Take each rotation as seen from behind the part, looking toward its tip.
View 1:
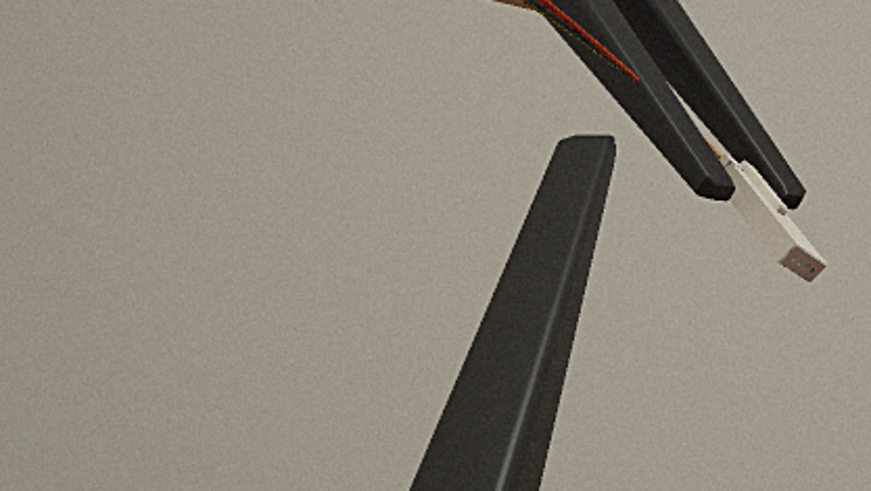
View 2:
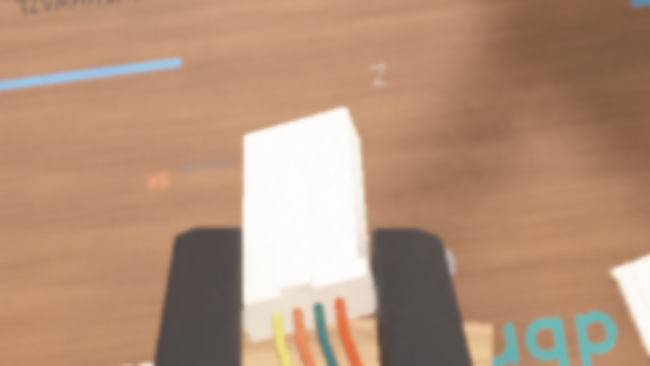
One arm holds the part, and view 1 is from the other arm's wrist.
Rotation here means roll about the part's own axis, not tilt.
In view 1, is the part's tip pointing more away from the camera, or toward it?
Toward
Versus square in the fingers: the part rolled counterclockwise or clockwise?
Counterclockwise
